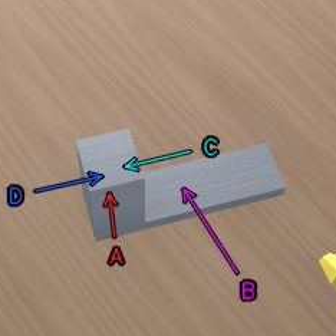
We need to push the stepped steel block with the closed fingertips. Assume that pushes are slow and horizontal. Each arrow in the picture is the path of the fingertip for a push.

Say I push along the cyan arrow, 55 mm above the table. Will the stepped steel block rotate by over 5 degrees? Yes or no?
No
